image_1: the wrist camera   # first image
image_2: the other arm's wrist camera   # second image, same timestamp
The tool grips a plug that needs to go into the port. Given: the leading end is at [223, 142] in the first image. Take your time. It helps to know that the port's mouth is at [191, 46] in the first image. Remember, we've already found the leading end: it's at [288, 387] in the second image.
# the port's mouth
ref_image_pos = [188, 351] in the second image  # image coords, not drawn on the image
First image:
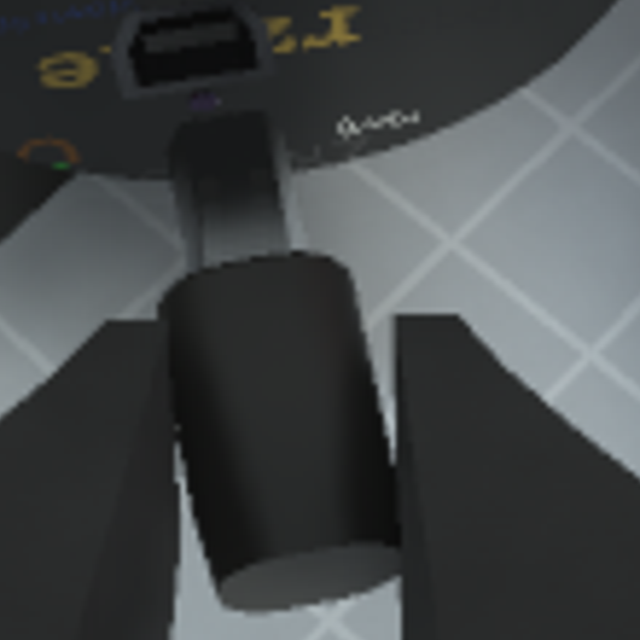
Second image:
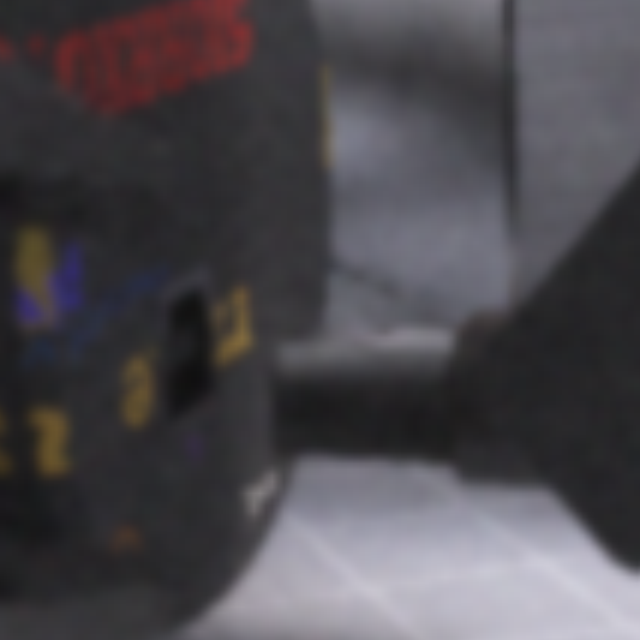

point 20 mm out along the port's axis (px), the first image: [226, 300]
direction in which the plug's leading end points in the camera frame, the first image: [-0.20, -0.91, 0.36]
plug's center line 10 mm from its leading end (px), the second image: [437, 394]
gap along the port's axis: 7 mm
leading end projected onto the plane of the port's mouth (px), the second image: [196, 382]
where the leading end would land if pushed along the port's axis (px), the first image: [212, 63]

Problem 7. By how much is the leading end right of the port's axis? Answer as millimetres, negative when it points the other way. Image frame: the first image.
+1

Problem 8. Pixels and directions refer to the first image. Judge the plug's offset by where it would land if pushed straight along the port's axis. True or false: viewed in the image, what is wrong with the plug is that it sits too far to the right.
True

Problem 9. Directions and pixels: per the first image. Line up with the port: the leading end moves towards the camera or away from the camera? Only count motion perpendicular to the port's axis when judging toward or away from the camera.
towards

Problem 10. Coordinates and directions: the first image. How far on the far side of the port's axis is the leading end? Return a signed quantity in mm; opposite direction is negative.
+2

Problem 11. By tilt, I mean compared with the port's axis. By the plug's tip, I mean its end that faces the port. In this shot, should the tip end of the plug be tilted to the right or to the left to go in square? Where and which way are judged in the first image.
It should be tilted to the right.

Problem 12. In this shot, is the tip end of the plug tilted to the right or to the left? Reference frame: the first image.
It's tilted to the left.

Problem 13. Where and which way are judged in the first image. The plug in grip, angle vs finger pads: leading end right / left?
left
